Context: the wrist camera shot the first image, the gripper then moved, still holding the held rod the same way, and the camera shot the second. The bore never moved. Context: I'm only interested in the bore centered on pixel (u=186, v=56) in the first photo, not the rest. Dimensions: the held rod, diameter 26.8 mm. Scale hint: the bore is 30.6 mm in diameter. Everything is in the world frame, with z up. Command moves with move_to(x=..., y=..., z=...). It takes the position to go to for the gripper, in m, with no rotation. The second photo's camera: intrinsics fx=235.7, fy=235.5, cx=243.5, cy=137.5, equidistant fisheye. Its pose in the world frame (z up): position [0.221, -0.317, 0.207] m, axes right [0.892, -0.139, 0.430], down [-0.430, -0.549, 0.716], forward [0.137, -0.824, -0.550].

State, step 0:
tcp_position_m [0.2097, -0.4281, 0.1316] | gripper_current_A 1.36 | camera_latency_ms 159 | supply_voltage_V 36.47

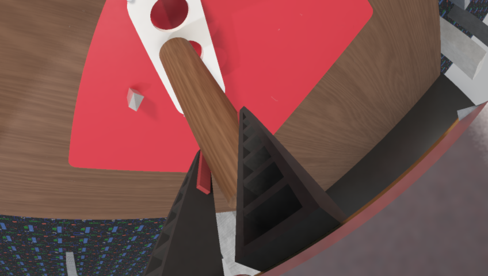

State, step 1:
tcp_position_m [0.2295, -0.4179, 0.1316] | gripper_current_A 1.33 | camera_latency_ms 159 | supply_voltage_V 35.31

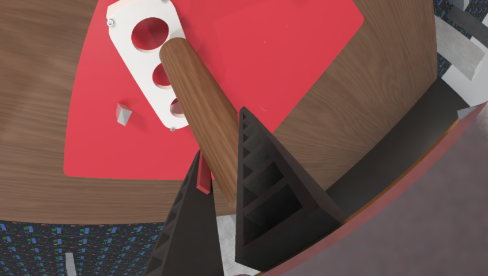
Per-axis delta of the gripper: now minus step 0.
[0.0198, 0.0102, 0.0000]
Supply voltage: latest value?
35.31 V
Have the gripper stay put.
move_to(x=0.2295, y=-0.4179, z=0.1316)
